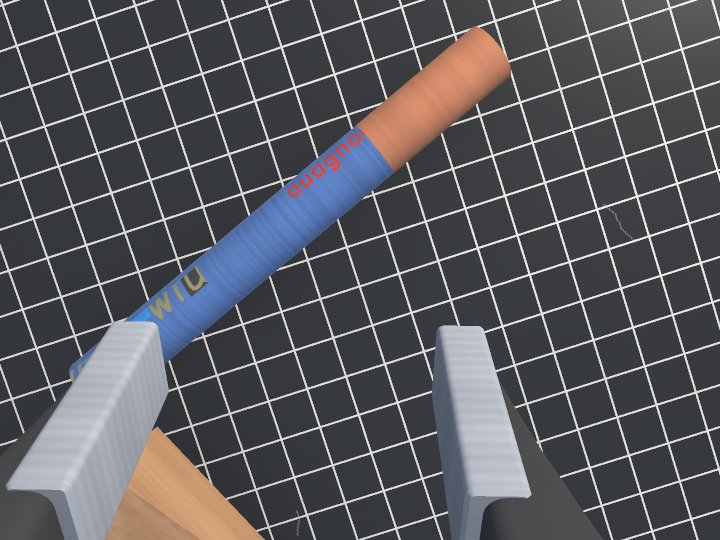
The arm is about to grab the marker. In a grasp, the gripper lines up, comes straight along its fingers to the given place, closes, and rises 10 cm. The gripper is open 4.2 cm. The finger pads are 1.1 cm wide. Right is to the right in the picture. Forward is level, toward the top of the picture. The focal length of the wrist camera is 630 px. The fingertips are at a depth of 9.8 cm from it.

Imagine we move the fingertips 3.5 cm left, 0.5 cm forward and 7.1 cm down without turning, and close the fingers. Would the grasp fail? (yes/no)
yes

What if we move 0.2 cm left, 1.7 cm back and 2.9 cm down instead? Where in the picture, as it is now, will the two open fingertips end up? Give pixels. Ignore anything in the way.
(200, 414) and (406, 417)

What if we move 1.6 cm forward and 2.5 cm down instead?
(204, 250) and (420, 253)

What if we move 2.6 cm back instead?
(167, 518) and (432, 522)

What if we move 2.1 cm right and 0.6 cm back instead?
(297, 394) and (566, 398)
